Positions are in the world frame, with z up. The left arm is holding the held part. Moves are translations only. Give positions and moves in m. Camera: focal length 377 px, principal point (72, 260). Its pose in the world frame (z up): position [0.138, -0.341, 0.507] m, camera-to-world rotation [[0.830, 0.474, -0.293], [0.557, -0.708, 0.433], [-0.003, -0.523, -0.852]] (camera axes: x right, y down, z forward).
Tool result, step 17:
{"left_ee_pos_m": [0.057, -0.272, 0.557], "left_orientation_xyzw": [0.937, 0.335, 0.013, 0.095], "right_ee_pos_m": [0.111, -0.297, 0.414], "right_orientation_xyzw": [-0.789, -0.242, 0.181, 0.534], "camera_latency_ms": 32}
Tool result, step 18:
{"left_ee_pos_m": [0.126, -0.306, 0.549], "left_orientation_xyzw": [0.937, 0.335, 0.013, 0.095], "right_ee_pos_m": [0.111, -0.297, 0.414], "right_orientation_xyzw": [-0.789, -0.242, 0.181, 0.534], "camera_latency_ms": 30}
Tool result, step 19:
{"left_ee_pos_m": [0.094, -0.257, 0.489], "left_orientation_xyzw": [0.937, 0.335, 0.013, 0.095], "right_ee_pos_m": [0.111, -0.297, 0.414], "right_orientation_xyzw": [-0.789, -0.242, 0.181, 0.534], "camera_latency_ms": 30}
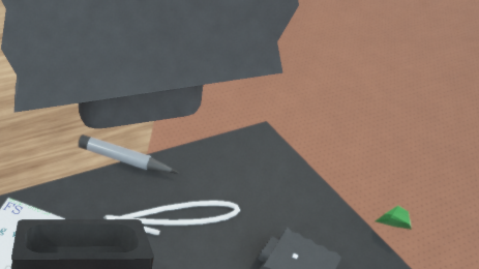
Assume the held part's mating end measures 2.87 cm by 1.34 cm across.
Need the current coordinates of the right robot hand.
[0.111, -0.297, 0.414]
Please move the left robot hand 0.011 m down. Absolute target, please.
[0.094, -0.257, 0.478]
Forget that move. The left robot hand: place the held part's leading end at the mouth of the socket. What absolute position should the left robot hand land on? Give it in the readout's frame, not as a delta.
[0.095, -0.283, 0.468]
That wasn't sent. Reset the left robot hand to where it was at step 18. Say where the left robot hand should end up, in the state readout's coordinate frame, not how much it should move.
[0.126, -0.306, 0.549]
